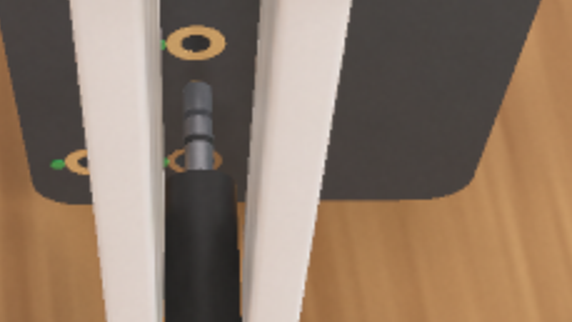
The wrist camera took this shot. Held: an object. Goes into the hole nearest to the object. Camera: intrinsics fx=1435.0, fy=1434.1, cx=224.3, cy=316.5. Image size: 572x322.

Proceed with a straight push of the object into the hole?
Yes. It's lined up and straight, so push it straight in.
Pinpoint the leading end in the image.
(197,86)
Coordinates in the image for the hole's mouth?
(195,43)
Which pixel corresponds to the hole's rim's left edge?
(180,43)
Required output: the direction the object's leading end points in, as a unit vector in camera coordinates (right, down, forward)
[-0.03, -0.92, 0.39]
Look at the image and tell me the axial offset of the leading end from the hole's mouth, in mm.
6.2 mm
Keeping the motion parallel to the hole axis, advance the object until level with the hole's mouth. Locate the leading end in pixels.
(196,43)
